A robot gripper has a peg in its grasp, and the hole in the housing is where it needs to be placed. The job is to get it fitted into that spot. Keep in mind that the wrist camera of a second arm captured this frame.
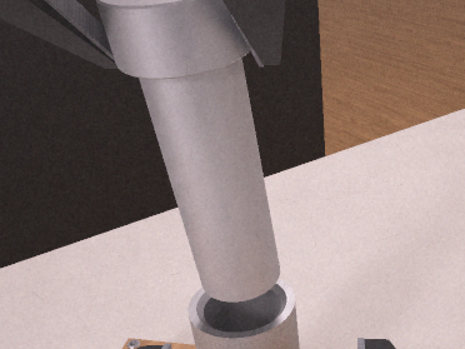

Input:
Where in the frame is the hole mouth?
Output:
(241, 302)
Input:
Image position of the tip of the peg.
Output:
(240, 274)
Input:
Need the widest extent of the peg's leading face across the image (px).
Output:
80
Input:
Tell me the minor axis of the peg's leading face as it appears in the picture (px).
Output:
50
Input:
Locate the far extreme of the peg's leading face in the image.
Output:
(236, 251)
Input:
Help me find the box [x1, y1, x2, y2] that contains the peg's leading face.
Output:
[201, 250, 280, 302]
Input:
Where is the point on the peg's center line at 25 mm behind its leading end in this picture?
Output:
(225, 210)
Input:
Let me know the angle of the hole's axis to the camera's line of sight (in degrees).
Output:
53
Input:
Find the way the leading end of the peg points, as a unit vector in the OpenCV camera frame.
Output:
[0.10, 0.75, 0.66]
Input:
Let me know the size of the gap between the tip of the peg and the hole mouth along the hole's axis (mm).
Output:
11.5
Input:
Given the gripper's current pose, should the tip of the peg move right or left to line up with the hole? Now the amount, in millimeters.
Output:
1.2 mm left
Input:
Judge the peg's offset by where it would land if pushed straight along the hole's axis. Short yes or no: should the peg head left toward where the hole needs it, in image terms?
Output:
Yes
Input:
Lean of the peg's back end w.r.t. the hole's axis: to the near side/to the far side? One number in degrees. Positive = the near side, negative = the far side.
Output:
5
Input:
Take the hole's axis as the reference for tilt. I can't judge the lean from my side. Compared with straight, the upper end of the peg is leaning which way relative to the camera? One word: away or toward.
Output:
toward
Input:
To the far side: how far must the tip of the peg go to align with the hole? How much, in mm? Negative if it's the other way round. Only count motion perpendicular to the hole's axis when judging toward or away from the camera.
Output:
0.4
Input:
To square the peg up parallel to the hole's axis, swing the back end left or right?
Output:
Right
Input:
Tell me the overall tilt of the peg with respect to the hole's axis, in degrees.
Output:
6
